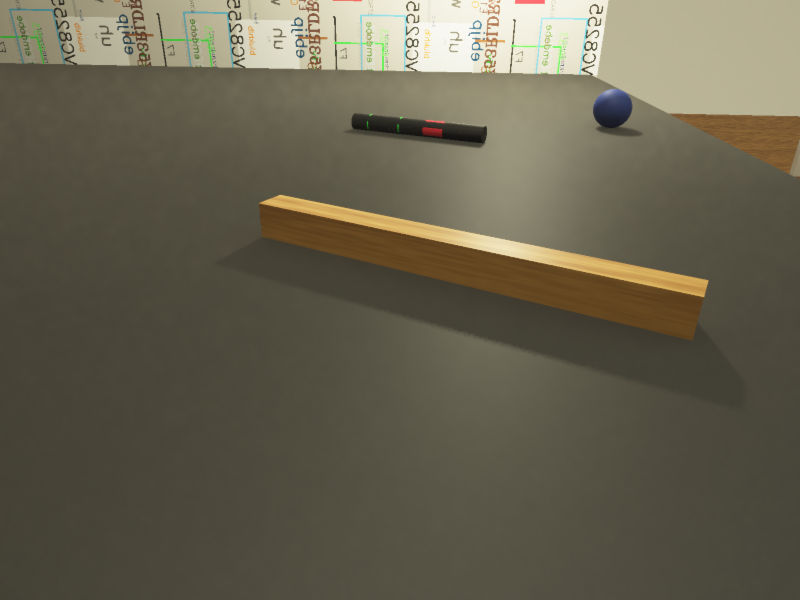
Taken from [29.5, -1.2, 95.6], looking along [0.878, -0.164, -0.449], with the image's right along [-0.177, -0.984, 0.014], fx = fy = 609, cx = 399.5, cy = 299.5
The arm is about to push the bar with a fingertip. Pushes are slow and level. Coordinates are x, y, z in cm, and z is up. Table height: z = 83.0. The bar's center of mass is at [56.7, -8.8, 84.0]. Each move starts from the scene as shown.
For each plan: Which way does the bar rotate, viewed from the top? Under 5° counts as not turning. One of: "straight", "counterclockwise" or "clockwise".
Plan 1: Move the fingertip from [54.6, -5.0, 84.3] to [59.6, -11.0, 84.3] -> clockwise
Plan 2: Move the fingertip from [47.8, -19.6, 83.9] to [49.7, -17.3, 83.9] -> straight
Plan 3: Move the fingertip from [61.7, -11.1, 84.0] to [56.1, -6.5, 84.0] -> counterclockwise
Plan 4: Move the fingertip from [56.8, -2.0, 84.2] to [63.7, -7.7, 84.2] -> clockwise
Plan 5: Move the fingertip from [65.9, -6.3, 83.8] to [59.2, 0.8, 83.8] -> counterclockwise
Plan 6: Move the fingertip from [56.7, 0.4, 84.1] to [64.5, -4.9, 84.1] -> clockwise
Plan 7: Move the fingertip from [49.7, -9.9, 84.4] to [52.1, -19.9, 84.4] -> counterclockwise
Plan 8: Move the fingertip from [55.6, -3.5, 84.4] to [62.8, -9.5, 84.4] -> clockwise
